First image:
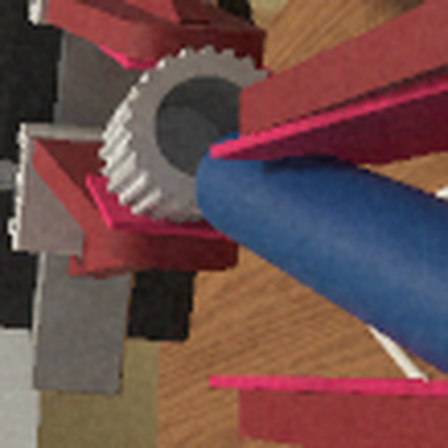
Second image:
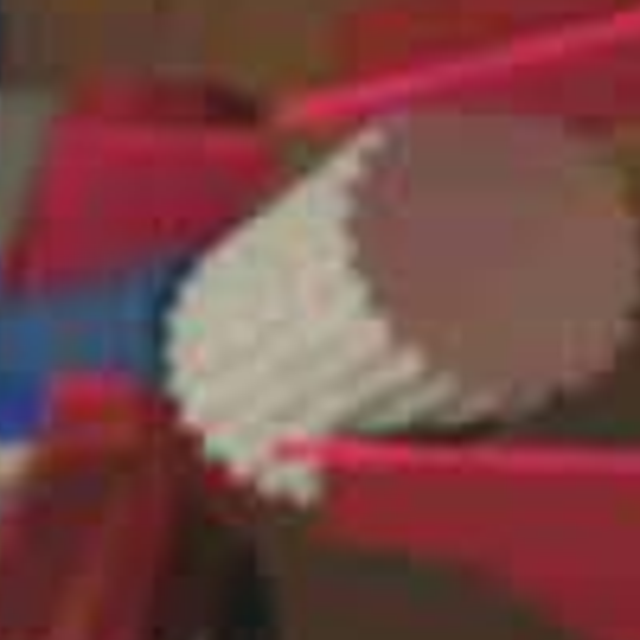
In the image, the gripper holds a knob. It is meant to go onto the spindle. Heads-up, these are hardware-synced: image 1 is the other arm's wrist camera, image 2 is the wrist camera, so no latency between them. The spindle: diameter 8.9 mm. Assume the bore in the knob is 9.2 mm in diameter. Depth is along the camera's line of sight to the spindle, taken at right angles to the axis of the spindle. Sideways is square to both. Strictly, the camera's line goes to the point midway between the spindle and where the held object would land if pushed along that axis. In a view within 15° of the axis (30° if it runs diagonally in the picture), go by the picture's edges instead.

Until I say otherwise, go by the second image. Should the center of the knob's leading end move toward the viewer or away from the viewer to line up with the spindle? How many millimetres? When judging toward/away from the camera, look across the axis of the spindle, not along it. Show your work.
The second image: leading end at (298, 366), spindle at (223, 318)
The first image: leading end at (206, 126), spindle at (249, 184)
Let g be the gap along the axis, d the offset away from the second image's camera, and s the offset downward in the second image
s ≈ 2.9 mm
In the second image it looks 3.4 mm out along the axis: 0.27 g + 0.96 d - 0.04 s = 3.4
In the first image it looks 5.7 mm out along the axis: 0.34 g - 0.91 d + 0.23 s = 5.7
Solving: g = 14.0 mm, d = -0.3 mm
Answer: Away, 0.3 mm

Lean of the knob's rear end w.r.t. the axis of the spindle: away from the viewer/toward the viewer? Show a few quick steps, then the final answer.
Leading end at (298, 366)
10 mm back along its center line: (388, 309)
If it were straight, that would be at (363, 362)
The difference has a component of 34.2 px away from the viewer
At about 20.82 px/mm, that's 34.2 / 20.82 = 1.6 mm
Its rear end leans asin(1.6 / 10) = 9° that way, so its leading end points toward the viewer
Answer: Away
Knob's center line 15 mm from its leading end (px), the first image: (179, 149)
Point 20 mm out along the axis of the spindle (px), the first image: (182, 150)
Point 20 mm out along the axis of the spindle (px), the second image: (335, 303)
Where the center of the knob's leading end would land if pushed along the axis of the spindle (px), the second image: (223, 370)
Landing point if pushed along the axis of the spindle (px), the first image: (255, 147)
